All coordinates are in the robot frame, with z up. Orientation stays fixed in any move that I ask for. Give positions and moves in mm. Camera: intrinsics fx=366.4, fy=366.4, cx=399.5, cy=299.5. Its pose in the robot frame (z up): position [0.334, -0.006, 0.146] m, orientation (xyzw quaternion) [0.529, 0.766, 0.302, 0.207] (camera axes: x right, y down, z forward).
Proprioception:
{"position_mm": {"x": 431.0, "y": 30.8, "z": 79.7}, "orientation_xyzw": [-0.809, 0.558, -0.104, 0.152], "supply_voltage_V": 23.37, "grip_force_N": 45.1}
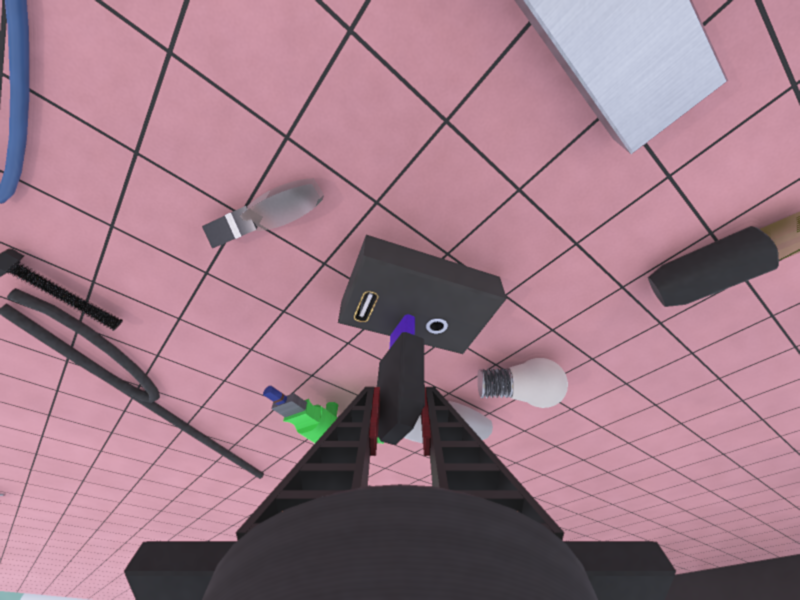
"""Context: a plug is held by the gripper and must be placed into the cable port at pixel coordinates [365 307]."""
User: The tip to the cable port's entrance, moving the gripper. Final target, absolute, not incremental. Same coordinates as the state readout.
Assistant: {"x": 427.8, "y": 15.0, "z": 77.6}
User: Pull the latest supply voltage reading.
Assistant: 23.37 V
